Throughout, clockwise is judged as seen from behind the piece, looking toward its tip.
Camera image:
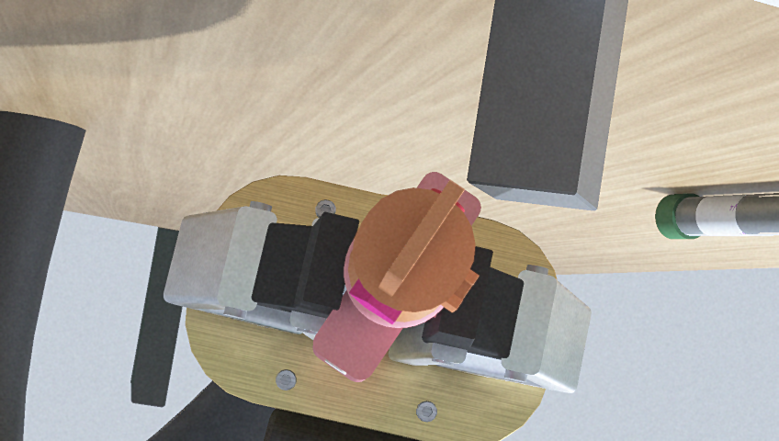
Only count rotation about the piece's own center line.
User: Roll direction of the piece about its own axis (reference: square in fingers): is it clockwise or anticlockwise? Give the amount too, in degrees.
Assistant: anticlockwise, 21.5 degrees
